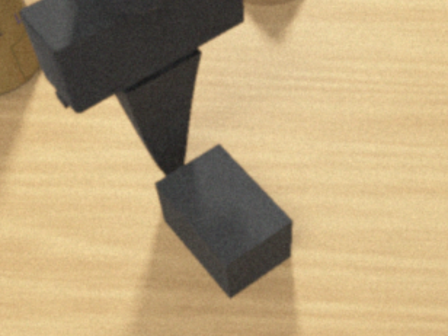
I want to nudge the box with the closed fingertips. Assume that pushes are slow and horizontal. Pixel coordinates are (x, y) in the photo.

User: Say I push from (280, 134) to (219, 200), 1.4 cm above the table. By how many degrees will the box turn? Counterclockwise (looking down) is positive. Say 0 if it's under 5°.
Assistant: 27
